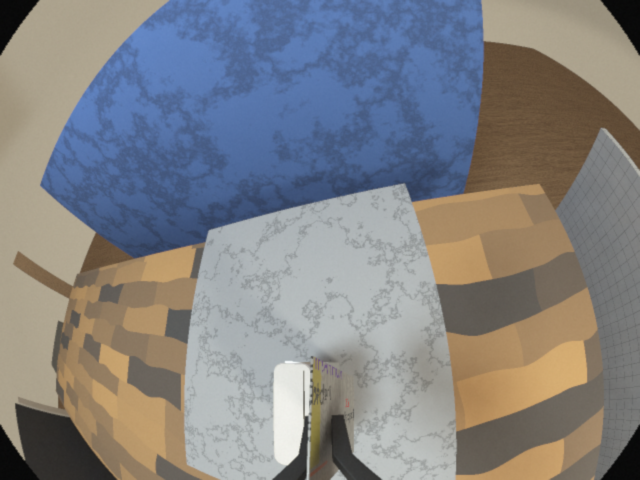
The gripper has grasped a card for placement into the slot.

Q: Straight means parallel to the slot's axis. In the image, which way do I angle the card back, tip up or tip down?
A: Tip up
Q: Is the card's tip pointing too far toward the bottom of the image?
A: Yes
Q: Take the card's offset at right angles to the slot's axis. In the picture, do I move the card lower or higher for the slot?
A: Move it higher in the picture.
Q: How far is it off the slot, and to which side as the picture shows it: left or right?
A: 35.2 mm to the right
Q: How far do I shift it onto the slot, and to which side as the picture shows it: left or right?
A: 35.2 mm to the left
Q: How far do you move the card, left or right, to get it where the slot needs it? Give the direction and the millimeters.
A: 35.2 mm left
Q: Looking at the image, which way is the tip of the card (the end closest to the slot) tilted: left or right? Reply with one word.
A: right
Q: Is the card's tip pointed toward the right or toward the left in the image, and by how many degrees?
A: Toward the right, 8.2°
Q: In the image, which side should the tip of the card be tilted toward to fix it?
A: Left
